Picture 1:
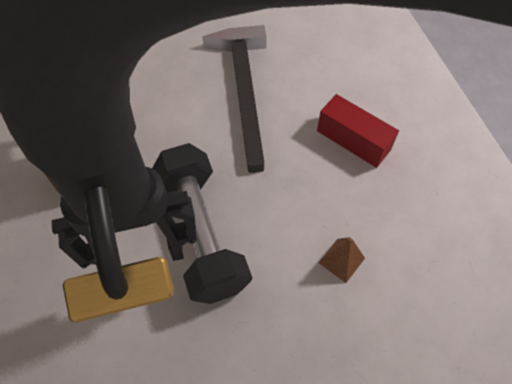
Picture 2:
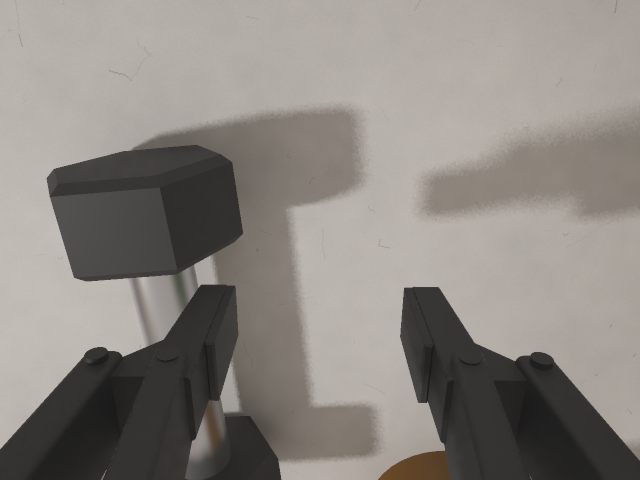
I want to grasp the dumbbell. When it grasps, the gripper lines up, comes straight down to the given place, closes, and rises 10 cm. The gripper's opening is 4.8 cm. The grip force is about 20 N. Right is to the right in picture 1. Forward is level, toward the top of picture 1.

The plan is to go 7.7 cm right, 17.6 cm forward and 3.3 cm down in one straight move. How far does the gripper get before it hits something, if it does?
About 11.2 cm
